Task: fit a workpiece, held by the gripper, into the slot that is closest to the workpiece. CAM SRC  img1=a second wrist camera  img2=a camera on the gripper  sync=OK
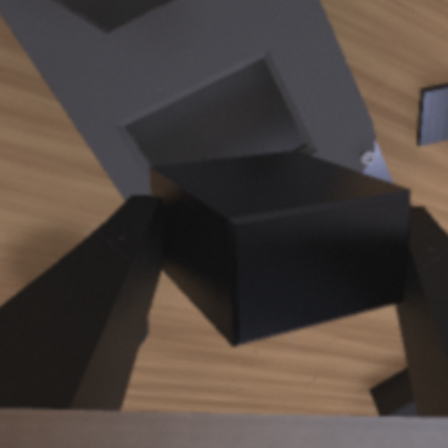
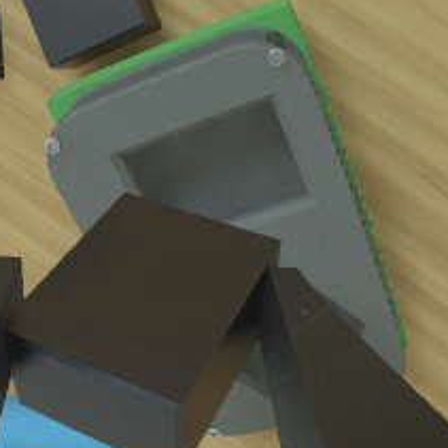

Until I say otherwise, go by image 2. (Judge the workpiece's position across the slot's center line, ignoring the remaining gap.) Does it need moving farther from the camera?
Yes.

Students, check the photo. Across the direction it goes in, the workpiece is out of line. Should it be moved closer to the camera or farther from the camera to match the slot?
Farther

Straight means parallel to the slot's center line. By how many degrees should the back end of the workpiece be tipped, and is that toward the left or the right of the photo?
19°, toward the right.

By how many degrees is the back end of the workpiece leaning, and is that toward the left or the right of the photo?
19°, toward the left.

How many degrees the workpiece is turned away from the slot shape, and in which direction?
27° clockwise

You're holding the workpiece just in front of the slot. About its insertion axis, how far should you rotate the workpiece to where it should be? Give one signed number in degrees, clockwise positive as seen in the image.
-27°

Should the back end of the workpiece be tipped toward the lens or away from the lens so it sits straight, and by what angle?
Toward the lens, 12°

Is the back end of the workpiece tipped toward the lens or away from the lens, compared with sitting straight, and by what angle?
Away from the lens, 12°

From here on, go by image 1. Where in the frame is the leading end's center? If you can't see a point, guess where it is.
[227, 203]

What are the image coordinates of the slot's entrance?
[219, 139]

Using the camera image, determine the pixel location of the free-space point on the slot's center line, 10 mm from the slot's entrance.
[220, 151]

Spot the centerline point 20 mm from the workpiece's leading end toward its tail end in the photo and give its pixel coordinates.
[266, 227]

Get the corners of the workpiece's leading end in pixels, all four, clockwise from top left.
[152, 169], [291, 153], [292, 233], [158, 257]

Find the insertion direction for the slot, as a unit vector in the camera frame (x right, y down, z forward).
[-0.16, -0.39, 0.91]

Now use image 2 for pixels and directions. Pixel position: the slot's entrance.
[215, 179]

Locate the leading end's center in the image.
[200, 252]

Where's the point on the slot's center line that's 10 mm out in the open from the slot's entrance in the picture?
[212, 197]

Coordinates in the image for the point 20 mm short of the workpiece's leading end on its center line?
[154, 315]

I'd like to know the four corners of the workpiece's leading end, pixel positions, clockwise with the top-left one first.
[130, 194], [278, 240], [269, 310], [133, 263]

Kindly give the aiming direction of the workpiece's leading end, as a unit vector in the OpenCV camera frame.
[0.45, -0.57, 0.69]

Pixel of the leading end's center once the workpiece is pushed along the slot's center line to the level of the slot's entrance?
[212, 174]

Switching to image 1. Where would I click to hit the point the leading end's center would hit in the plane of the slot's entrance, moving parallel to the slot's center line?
[221, 143]
